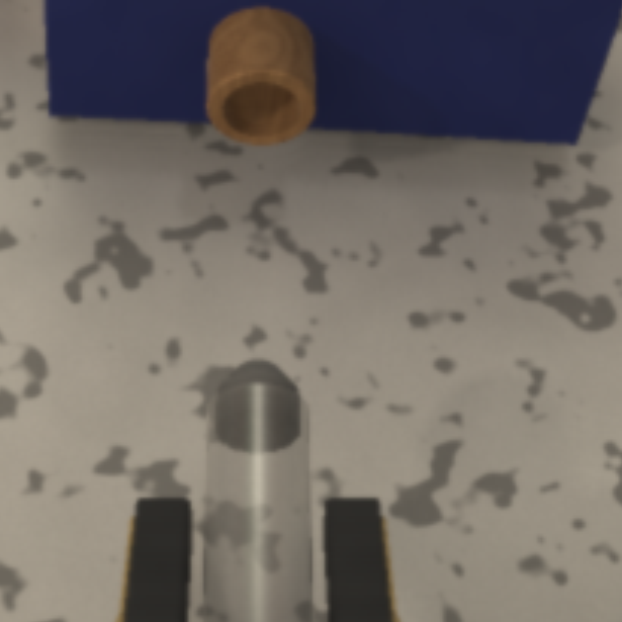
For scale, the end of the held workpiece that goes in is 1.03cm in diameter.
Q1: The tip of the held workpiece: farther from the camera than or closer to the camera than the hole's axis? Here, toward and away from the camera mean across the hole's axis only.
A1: Closer
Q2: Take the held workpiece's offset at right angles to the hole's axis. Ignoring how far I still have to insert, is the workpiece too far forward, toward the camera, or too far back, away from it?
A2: It's too far forward.
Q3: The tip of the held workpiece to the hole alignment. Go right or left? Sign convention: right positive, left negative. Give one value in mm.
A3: 0.5
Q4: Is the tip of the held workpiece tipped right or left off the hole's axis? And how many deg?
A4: 0 degrees
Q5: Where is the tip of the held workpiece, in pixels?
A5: x=258, y=371
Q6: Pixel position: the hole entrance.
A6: x=261, y=110
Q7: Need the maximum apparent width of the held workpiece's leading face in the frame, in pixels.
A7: 42 px
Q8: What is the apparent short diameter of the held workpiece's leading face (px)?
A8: 23 px
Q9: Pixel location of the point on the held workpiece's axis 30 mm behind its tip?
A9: x=258, y=591
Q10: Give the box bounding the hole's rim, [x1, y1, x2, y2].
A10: [222, 82, 300, 137]
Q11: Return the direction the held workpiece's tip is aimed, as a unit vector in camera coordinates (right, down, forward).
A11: [0.00, -0.79, 0.62]
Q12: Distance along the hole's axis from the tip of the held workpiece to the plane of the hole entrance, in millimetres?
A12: 48.8 mm
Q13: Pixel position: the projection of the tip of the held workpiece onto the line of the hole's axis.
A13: x=262, y=387
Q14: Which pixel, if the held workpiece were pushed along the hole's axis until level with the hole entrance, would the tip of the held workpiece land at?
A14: x=258, y=92
